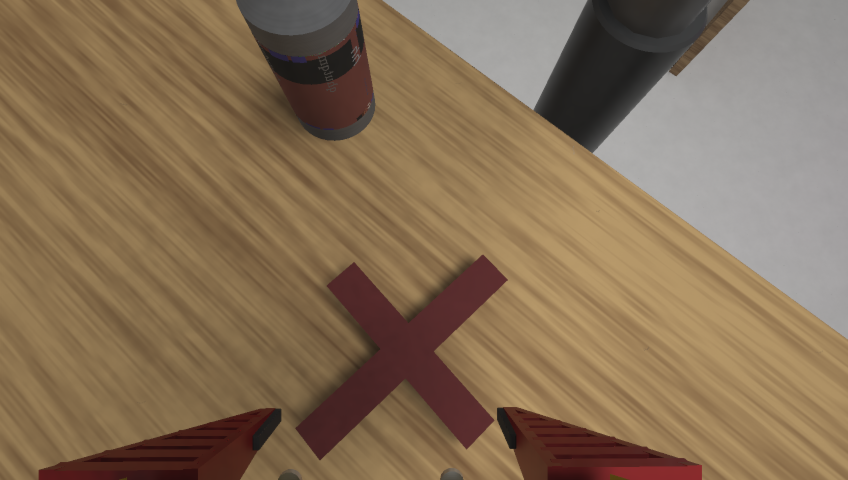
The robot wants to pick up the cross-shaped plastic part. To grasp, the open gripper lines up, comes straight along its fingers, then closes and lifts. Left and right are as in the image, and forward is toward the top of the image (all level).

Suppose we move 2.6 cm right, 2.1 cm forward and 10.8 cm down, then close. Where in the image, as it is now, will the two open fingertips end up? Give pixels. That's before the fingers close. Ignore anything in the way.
[385, 347] and [502, 347]

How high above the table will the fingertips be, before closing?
0.5 cm

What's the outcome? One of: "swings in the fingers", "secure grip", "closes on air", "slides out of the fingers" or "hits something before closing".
hits something before closing

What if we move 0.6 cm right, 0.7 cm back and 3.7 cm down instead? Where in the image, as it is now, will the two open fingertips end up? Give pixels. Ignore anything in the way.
[323, 415] and [494, 414]

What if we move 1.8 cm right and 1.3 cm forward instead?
[337, 374] and [546, 373]

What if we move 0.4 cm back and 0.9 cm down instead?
[289, 421] and [492, 420]

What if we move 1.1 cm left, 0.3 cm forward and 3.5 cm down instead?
[284, 391] and [455, 390]

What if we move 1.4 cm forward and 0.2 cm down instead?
[286, 372] and [492, 371]

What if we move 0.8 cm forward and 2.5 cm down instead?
[304, 383] and [484, 382]

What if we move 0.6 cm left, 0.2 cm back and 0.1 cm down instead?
[265, 419] and [479, 417]
